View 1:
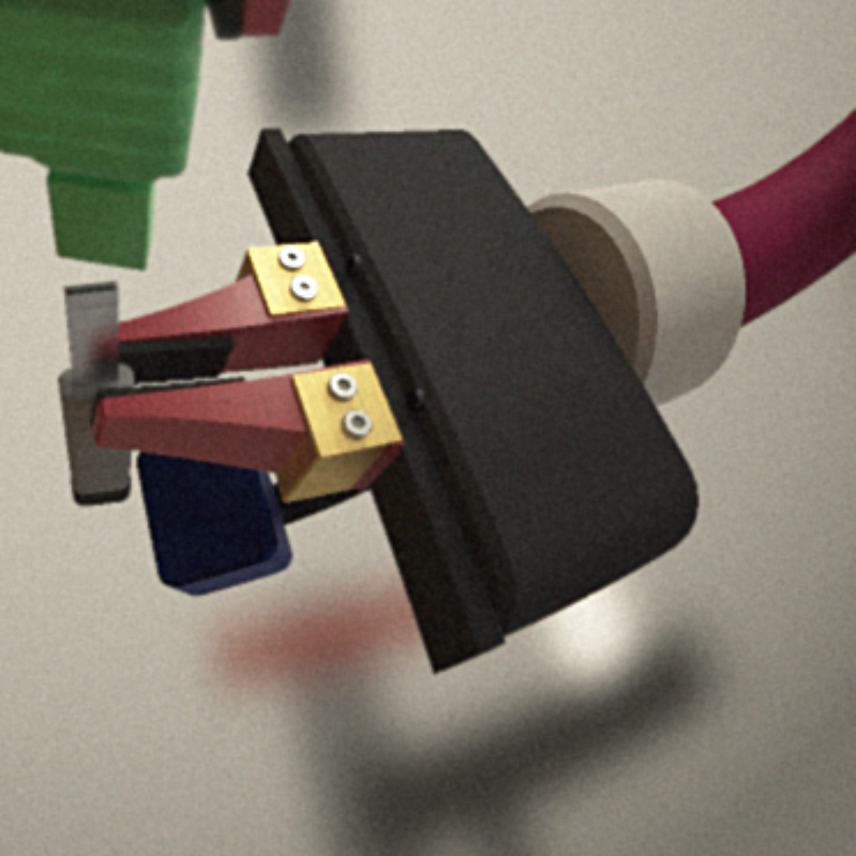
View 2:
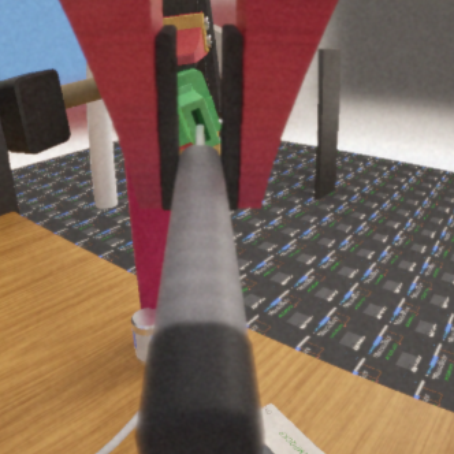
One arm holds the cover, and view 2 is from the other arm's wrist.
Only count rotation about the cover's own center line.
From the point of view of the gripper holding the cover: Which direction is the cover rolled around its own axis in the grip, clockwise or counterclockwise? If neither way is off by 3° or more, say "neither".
Clockwise

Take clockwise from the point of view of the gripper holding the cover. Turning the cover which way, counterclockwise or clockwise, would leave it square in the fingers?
Counterclockwise
